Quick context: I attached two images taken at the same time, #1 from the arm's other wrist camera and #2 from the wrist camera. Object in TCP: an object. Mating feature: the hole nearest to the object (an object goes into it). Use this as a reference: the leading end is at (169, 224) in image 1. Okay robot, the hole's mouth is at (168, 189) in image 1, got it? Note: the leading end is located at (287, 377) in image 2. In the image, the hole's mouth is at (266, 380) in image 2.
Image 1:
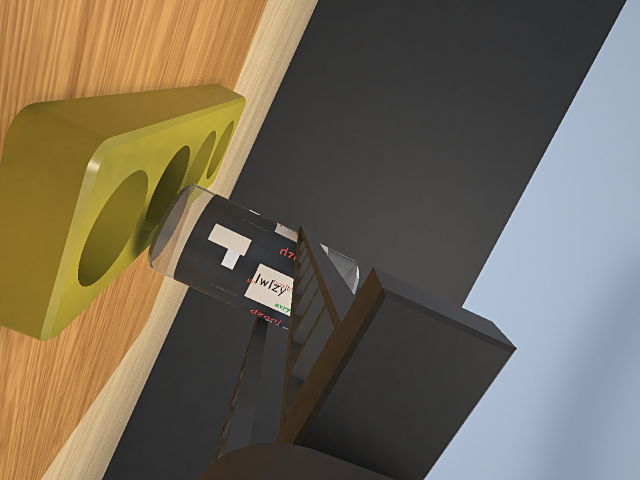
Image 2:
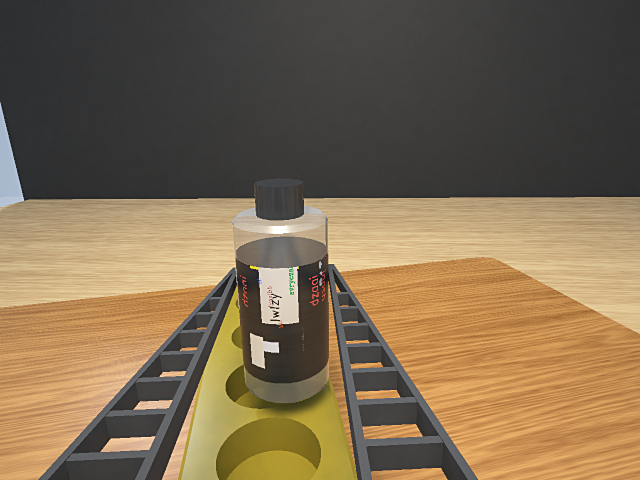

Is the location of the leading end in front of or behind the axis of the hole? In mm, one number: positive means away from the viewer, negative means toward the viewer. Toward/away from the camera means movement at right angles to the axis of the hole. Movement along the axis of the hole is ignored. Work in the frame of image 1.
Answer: -4.3
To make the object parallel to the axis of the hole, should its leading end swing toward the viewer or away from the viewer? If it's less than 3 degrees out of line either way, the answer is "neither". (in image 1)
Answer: neither
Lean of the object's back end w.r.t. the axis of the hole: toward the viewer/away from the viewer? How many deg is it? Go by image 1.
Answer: Toward, 0.9 degrees
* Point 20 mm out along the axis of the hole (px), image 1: (216, 211)
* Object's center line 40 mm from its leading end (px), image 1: (265, 268)
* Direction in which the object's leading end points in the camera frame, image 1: [-0.89, -0.43, -0.15]
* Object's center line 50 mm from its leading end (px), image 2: (282, 271)
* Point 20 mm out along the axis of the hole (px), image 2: (263, 342)
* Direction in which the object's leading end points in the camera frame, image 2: [0.01, 0.95, 0.31]
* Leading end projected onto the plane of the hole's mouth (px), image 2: (288, 391)
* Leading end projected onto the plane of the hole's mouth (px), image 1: (152, 216)
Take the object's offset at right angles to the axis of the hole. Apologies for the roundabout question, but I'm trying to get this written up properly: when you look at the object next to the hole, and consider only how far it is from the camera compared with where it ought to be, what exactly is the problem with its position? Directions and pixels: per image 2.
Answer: It's too close to the camera
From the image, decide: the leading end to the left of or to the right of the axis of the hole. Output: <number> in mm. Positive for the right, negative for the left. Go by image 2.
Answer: 9.1
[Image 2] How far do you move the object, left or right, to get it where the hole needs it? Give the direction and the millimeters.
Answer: 9.1 mm left
